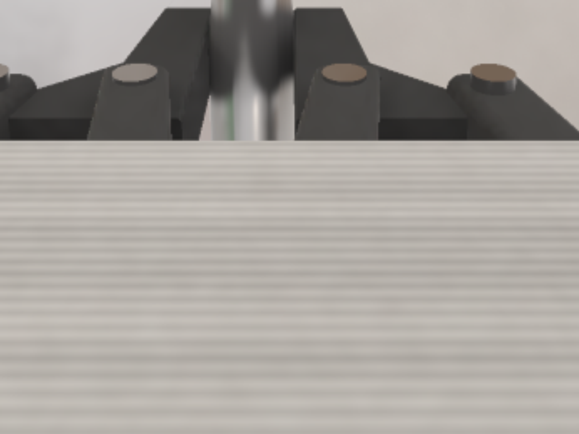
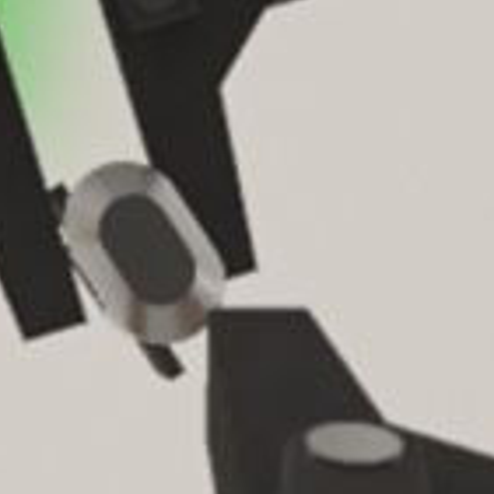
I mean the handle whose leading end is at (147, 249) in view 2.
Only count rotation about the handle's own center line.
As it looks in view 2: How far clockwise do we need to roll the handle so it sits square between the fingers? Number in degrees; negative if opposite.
+16.0
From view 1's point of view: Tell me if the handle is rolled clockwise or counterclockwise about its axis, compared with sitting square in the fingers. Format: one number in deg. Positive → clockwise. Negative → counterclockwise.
+16.0
